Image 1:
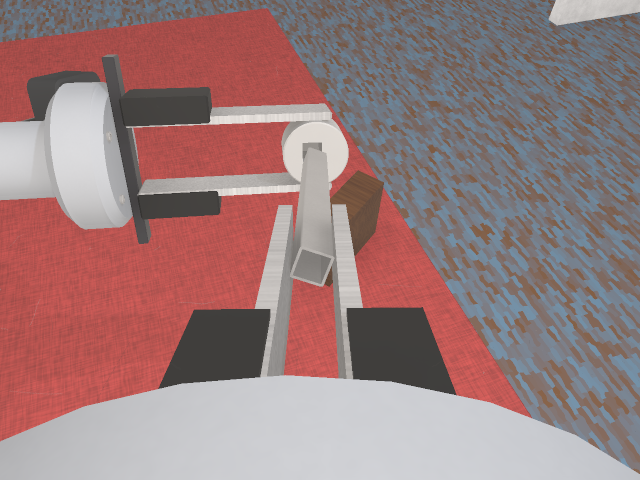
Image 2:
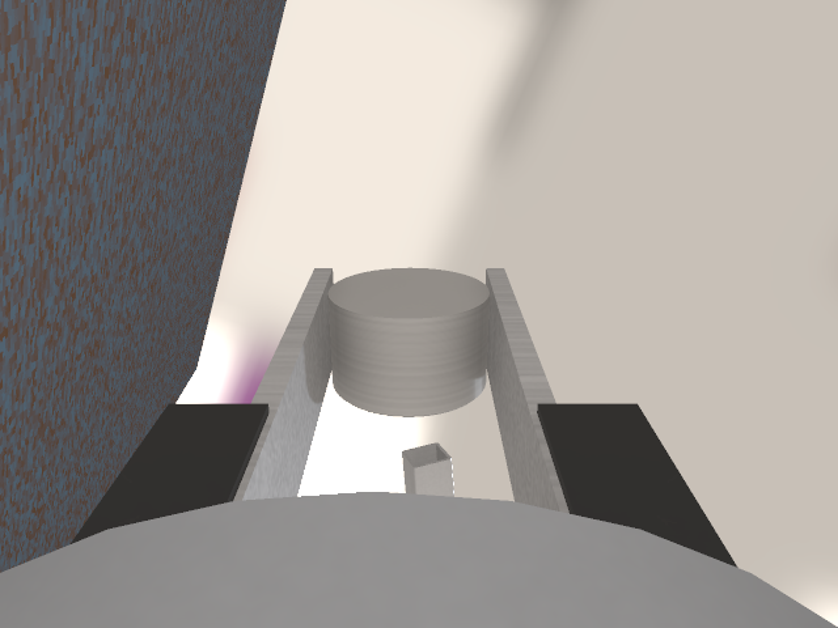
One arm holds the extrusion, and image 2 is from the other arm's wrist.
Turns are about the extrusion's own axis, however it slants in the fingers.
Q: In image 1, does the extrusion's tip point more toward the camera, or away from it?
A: Away
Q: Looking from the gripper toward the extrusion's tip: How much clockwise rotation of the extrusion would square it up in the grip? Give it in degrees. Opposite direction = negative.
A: -20
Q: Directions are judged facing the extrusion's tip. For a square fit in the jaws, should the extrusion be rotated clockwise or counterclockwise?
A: Clockwise
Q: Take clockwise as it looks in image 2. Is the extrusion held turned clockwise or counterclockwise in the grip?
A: Counterclockwise
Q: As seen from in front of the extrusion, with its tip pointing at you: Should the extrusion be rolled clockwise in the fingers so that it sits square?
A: Yes
